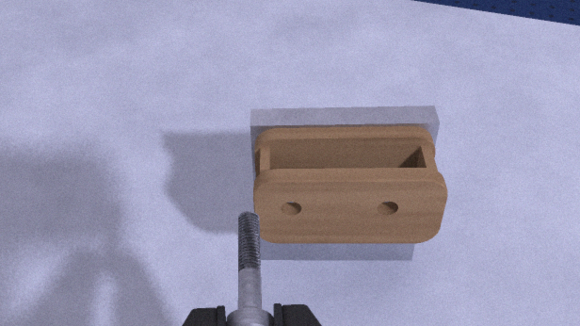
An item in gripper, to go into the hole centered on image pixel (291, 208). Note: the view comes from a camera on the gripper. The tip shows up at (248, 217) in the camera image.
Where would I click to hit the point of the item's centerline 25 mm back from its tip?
(250, 317)
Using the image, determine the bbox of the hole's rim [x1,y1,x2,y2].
[281, 201, 301, 215]
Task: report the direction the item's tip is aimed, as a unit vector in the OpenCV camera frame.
[0.02, -0.67, 0.74]
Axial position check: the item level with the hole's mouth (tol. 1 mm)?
no
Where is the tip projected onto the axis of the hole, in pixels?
(294, 297)
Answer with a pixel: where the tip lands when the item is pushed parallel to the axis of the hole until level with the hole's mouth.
(252, 128)
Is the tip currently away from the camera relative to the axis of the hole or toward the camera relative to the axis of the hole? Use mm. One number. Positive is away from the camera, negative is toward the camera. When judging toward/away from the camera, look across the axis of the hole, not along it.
-32
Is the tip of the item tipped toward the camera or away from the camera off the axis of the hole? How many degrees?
toward, 2 degrees
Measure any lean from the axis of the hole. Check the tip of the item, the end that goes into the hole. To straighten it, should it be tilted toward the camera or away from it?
Away from it
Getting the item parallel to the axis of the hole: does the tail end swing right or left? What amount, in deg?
left, 2 degrees
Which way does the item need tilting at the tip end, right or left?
Right
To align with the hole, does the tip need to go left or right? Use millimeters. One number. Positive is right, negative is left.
11
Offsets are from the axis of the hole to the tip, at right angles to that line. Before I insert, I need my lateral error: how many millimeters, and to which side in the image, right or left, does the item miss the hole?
11 mm, left
